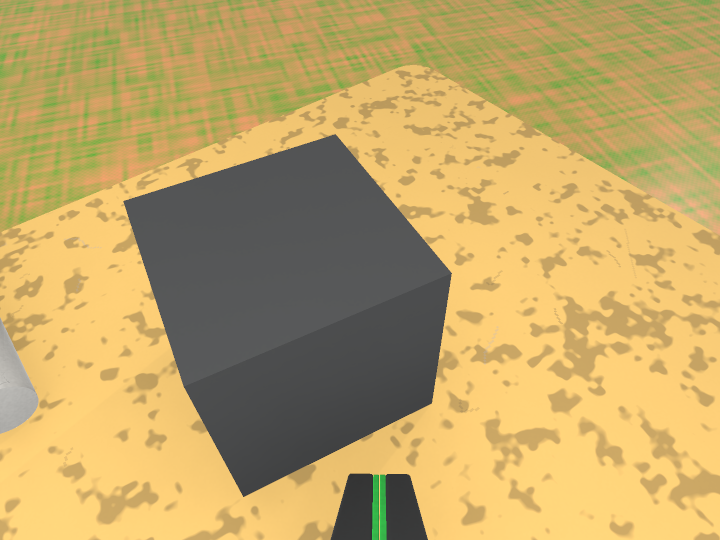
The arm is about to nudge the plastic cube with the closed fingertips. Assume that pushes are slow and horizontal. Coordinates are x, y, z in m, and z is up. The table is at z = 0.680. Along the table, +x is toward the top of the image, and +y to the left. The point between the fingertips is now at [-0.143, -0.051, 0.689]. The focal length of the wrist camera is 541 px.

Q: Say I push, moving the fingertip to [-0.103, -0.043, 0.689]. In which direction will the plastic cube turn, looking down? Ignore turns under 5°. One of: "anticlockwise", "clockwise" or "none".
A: anticlockwise
